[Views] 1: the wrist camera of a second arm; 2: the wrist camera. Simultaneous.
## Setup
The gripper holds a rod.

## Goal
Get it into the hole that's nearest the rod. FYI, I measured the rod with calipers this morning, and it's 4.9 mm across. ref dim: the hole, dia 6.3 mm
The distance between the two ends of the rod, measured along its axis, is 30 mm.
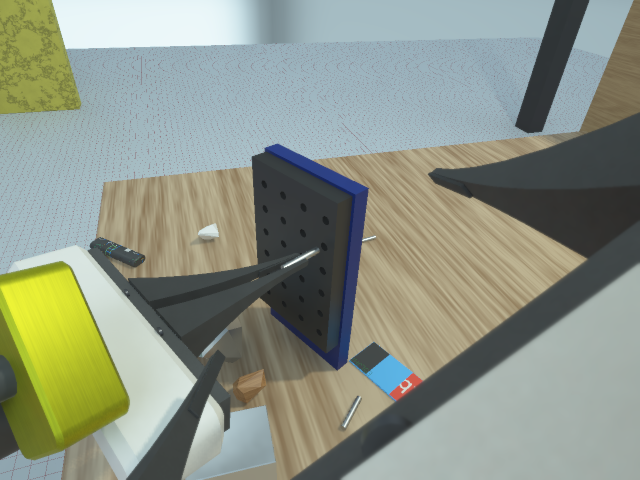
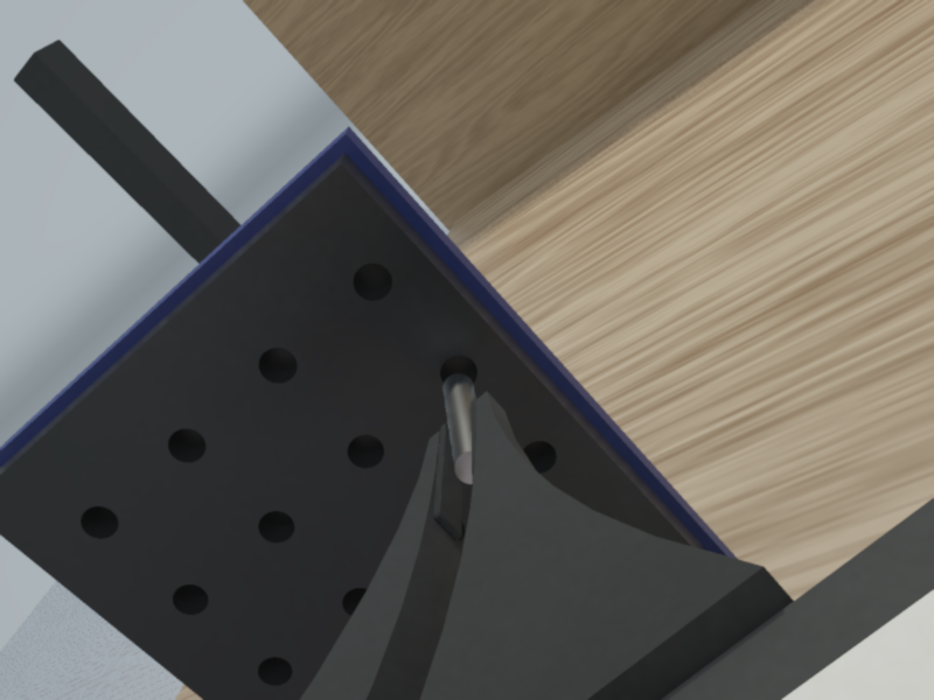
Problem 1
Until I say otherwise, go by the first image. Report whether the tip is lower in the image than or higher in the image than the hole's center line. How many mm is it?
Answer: Higher, 0.5 mm
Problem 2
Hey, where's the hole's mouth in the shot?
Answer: [324, 246]
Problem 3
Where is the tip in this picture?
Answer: [317, 249]
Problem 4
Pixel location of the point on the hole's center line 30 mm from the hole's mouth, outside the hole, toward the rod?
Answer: [290, 265]
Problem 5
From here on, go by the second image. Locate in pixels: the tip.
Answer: [458, 387]
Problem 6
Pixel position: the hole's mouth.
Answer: [458, 373]
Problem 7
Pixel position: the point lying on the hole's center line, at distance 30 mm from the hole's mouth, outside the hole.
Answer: [473, 447]
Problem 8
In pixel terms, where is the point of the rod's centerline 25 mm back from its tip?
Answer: [470, 452]
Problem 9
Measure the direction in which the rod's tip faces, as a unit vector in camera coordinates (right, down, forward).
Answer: [-0.07, -0.32, 0.95]
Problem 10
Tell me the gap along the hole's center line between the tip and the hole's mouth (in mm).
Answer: 5.8 mm
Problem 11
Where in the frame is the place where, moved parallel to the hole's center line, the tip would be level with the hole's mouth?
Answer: [455, 375]
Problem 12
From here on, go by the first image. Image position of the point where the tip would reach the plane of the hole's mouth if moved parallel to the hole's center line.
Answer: [323, 246]
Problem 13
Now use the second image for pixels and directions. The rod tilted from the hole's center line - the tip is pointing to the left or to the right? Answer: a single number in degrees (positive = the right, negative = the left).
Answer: 0.0
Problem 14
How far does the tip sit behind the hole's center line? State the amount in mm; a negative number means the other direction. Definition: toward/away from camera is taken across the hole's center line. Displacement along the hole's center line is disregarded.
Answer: +0.3
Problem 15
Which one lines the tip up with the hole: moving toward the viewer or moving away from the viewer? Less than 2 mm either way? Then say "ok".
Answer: ok
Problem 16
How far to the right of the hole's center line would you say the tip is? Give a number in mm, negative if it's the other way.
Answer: -0.6
